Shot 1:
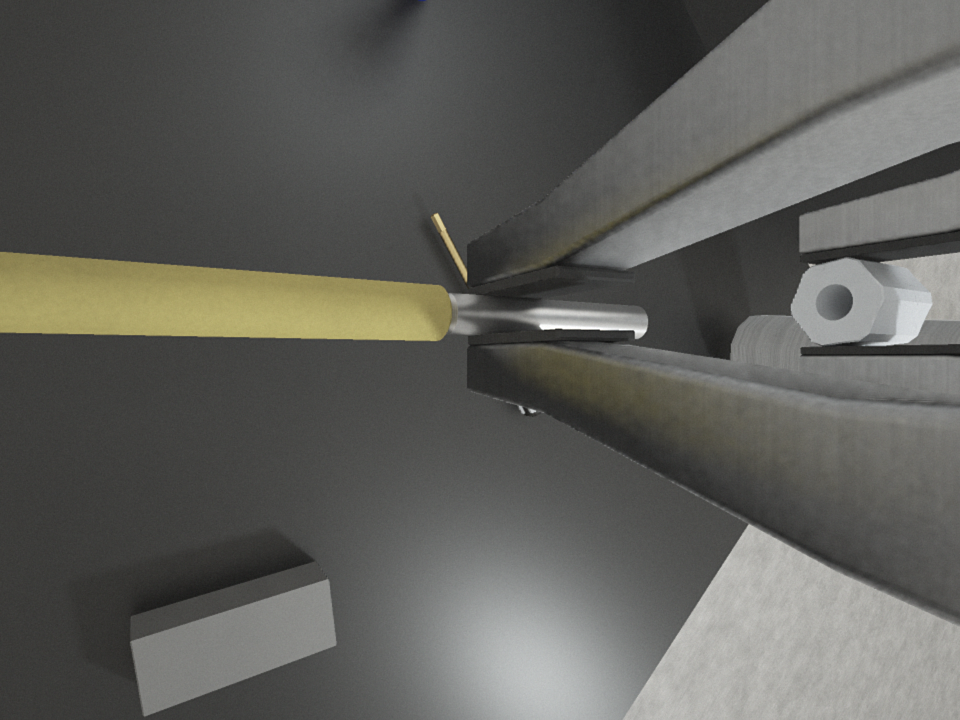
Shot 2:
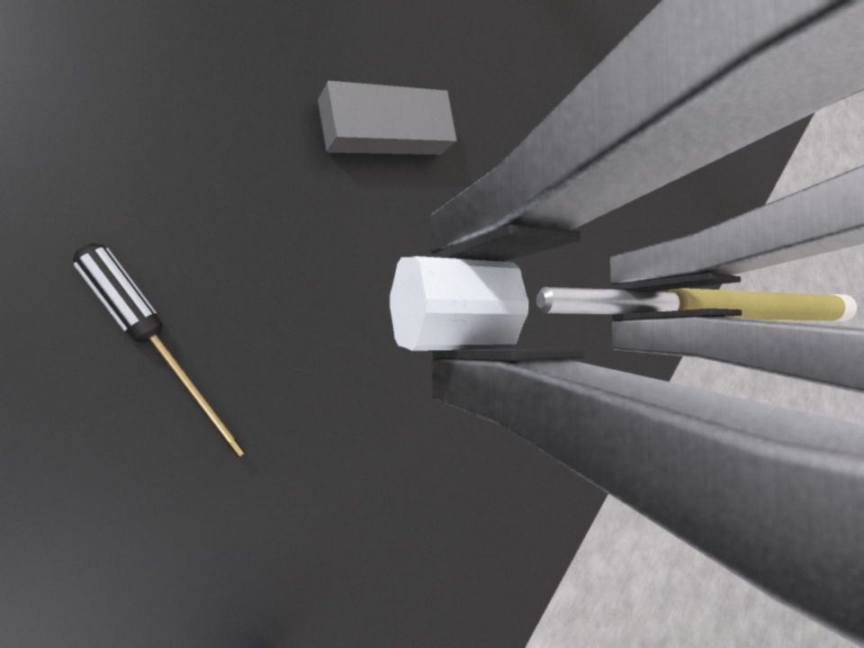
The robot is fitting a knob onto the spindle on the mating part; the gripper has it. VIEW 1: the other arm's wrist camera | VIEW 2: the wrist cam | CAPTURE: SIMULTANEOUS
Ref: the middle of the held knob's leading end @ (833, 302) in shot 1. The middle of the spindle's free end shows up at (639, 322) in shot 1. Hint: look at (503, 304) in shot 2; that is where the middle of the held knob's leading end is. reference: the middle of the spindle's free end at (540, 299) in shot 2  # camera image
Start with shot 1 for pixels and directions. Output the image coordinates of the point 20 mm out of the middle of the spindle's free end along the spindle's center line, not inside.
(699, 325)

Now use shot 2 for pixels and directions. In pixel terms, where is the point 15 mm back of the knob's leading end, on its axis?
(437, 303)

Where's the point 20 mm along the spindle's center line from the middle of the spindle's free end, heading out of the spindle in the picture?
(476, 298)

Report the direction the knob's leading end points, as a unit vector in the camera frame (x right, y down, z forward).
[0.91, 0.00, 0.41]

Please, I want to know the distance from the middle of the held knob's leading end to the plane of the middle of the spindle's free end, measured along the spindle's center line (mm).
28

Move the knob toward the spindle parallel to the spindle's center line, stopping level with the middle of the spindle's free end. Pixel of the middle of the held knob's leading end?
(609, 307)

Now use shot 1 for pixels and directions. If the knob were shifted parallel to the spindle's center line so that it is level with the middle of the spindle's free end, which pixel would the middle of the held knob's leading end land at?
(752, 294)

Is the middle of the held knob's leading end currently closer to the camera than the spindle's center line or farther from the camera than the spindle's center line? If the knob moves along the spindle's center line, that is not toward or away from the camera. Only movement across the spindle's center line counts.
closer

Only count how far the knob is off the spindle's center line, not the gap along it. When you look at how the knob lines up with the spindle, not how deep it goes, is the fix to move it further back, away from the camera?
Yes

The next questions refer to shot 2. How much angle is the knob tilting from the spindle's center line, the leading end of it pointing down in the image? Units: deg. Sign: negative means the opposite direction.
0
